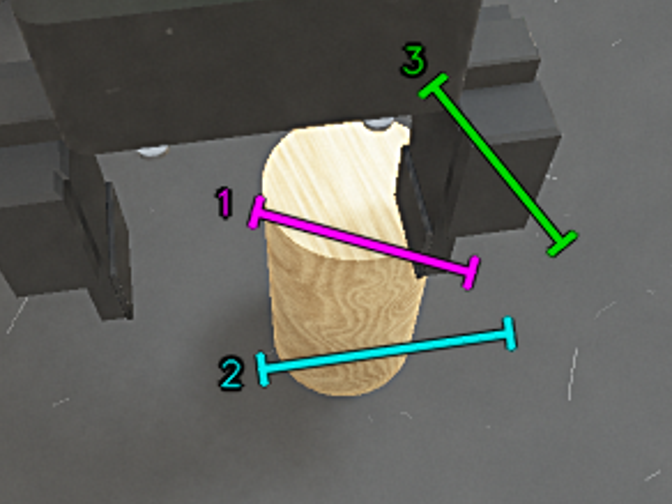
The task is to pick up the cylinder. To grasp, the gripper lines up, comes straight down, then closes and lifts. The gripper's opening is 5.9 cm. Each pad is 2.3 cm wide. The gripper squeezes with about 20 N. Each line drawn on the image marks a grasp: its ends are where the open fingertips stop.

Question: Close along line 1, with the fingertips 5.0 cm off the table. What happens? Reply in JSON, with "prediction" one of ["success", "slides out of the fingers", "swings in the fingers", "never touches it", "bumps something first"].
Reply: {"prediction": "success"}
